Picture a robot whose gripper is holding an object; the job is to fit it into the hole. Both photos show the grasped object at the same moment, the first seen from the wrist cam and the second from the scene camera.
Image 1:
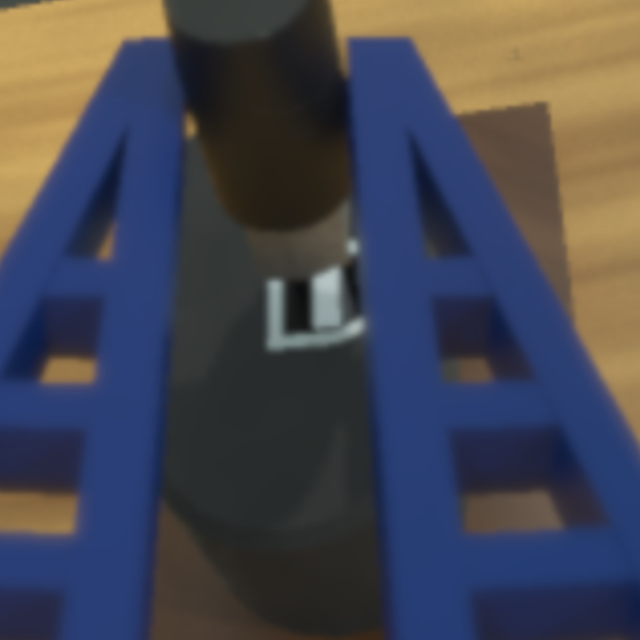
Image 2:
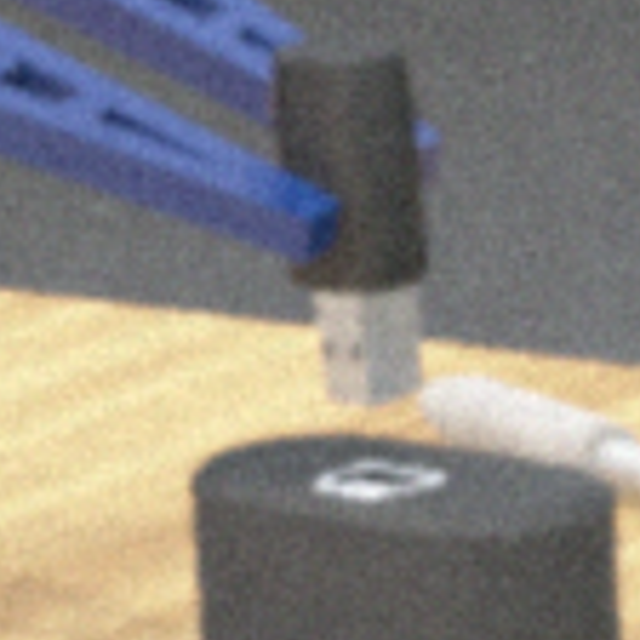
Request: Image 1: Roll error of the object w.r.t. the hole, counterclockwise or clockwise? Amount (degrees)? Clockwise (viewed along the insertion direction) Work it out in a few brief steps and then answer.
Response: Across its tip, its midline runs from (261, 242) to (349, 234)
Matched to the hole, that would run from (261, 241) to (349, 235)
So it's rolled about 1° counterclockwise
So: 1° counterclockwise
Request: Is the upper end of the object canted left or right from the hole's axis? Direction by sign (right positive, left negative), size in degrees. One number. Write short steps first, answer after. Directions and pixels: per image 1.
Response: Tip at (305, 238)
30 mm back along its center line: (248, 9)
If it were straight, that would be at (220, 12)
The difference has a component of 27.2 px right
At about 14.63 px/mm, that's 27.2 / 14.63 = 1.9 mm
Its upper end leans asin(1.9 / 30) = 4° that way, so its tip points left
So: 4
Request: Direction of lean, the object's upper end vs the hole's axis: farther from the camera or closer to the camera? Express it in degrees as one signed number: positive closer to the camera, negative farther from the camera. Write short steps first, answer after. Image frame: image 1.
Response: If it were straight, the object would be seen about 33° from end-on
It's seen about 32° from end-on
Its upper end leans 33 - 32 = 1° closer to the camera, so its tip points farther from the camera
So: 1
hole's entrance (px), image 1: (324, 290)
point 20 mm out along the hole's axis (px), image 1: (277, 164)
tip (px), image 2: (371, 396)
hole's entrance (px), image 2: (374, 481)
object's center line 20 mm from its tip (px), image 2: (352, 198)
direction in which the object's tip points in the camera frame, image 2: [0.07, 0.93, 0.36]
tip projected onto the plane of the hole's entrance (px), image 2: (375, 481)
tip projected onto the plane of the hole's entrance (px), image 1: (324, 289)
